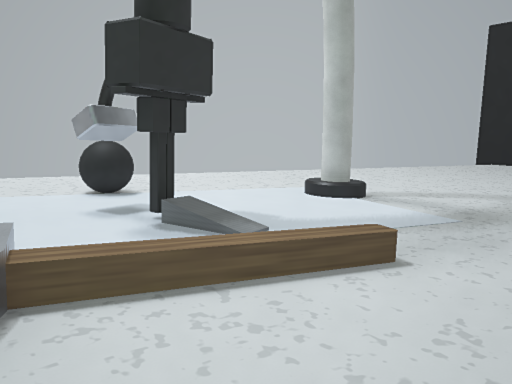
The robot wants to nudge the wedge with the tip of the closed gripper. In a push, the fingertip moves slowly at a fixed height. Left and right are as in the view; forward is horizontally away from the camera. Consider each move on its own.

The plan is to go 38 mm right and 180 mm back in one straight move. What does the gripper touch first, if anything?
The wedge

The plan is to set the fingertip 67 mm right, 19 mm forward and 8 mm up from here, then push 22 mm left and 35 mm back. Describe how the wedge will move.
It slides, and turns counterclockwise by about 5° (seen from above).

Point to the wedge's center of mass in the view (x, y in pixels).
(203, 216)

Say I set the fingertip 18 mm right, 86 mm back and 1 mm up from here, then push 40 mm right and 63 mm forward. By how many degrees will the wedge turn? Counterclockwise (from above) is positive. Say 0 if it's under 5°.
34

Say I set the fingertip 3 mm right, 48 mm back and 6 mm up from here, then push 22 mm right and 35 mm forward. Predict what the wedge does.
It slides, and turns clockwise by about 30° (seen from above).

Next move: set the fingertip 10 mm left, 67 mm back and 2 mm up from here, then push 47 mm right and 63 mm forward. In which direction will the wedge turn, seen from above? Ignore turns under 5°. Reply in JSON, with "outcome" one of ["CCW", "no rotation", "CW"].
{"outcome": "CW"}

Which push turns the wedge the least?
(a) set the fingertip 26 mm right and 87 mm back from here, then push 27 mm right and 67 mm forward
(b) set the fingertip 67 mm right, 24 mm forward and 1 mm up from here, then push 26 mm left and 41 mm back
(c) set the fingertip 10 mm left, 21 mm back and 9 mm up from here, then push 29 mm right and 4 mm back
(c)

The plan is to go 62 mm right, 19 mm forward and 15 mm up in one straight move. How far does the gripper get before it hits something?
About 21 mm

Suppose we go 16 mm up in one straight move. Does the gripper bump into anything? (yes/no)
no

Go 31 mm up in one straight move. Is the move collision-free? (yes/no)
yes

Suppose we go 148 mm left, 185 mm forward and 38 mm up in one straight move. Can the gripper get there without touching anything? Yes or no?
No
